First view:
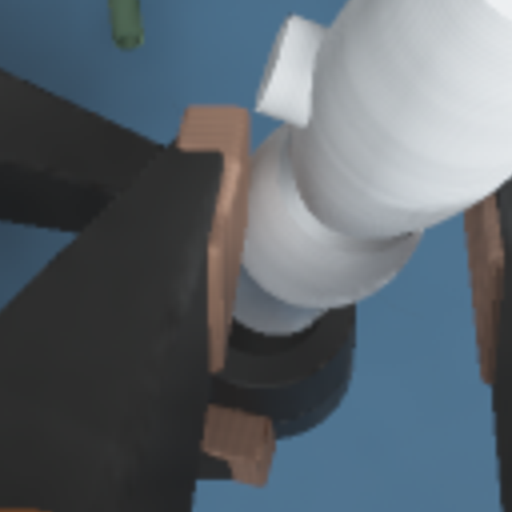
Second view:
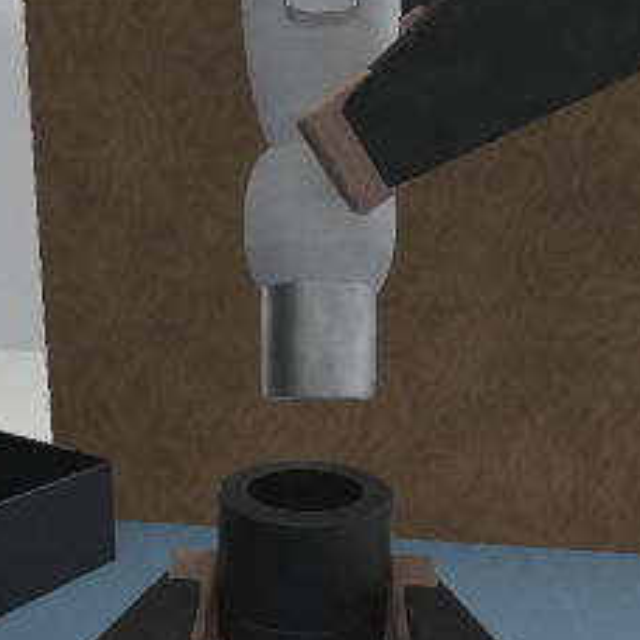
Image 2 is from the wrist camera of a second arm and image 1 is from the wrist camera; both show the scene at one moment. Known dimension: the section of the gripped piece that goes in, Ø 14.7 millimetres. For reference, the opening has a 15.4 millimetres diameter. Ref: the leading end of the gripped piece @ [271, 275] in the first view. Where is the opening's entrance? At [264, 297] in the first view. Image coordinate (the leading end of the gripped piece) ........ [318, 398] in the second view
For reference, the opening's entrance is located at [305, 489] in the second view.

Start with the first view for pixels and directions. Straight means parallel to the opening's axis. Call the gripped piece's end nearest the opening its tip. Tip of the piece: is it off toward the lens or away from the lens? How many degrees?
Away from the lens, 5°
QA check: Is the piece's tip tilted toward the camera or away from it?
The tip is tilted 5° away from the camera.
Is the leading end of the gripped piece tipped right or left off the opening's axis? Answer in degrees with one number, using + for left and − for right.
17
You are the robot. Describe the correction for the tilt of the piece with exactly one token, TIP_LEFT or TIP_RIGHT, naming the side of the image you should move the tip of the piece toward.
TIP_RIGHT
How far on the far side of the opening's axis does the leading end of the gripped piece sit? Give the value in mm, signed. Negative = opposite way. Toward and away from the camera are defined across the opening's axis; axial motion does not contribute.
-2
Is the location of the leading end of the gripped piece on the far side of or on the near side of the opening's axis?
near side
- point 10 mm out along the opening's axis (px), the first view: [260, 267]
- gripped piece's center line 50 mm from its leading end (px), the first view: [421, 99]
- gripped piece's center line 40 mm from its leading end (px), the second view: [320, 87]
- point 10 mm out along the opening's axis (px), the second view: [306, 417]
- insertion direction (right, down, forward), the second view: [-0.02, 0.94, 0.35]
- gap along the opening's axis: 12 mm
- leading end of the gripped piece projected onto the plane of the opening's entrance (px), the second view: [315, 484]
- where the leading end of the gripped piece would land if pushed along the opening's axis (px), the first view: [275, 311]
